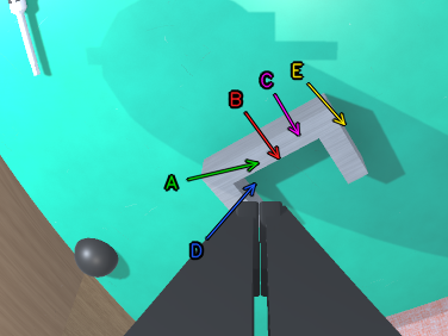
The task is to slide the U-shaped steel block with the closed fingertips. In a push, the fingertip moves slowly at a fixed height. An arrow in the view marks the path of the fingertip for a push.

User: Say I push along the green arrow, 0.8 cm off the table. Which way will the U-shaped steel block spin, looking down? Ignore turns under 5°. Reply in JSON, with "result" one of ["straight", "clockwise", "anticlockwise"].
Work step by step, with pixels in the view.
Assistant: The push goes from (188, 179) to (257, 163).
In the view, it goes mostly right.
The center of mass is at (278, 159).
The push's line passes through the center of mass.
Pushing right, through the center of mass, slides it with almost no turn.
Answer: {"result": "straight"}
